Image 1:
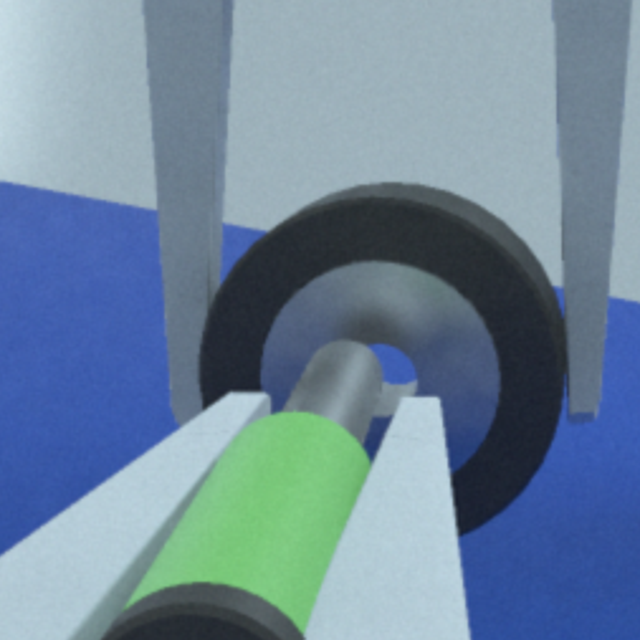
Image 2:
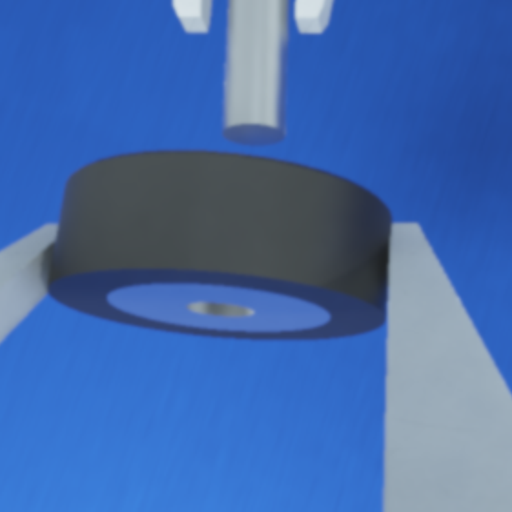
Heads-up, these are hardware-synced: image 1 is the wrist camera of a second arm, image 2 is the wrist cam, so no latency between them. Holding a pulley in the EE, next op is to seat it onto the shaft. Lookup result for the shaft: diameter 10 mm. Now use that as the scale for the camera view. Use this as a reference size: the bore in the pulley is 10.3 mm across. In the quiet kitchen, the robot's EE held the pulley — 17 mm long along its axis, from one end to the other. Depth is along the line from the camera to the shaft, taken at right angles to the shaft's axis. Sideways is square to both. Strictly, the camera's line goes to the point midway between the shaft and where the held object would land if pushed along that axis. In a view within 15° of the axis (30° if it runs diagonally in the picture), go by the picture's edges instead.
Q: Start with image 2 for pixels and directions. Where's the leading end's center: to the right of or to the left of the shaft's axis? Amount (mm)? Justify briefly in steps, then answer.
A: Leading end at (232,204), shaft at (253,134)
Gap along the axis ≈ 10.5 mm
Pushed straight on, it lands at (235,142)
Its miss has a component of 18.5 px to the left
Scale that way ≈ 6.32 px/mm
Offset = 18.5 / 6.32 = 2.9 mm
=> left, 2.9 mm
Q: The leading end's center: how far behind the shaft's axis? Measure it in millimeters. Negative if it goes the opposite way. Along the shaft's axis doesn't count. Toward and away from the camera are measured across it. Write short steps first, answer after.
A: Image 2: leading end at (232,204), shaft at (253,134)
Image 1: leading end at (379,380), shaft at (345,377)
Let g be the gap along the axis, d the offset away from image 2's camera, and s the offset to the right in image 2
s ≈ -2.9 mm
In image 2 it looks 11.1 mm out along the axis: 0.93 g + 0.36 d = 11.1
In image 1 it looks 1.5 mm out along the axis: 0.27 g - 0.79 d - 0.55 s = 1.5
Solving: g = 10.5 mm, d = 3.7 mm
=> 3.7
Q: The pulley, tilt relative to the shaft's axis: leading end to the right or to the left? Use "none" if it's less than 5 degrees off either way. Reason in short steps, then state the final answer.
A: Leading end at (232,204)
10 mm back along its center line: (225,265)
If it were straight, that would be at (229,265)
The difference has a component of 4.1 px to the left
At about 6.54 px/mm, that's 4.1 / 6.54 = 0.6 mm
Its tail end leans asin(0.6 / 10) = 3° that way, so its leading end points to the right
=> none
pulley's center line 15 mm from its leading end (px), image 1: (395,354)
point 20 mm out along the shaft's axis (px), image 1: (360,342)
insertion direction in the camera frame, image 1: [0.03, 0.20, -0.98]
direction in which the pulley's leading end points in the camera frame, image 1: [-0.03, 0.21, -0.98]
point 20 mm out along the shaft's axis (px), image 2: (249,257)
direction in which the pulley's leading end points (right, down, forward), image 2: [0.06, -0.94, 0.33]
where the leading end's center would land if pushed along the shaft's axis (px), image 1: (372,400)
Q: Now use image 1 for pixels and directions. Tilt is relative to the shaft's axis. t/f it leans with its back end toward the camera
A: true
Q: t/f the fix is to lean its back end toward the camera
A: false
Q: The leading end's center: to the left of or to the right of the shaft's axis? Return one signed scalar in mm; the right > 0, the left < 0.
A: 4.5
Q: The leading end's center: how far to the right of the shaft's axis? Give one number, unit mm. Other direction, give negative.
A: 4.5
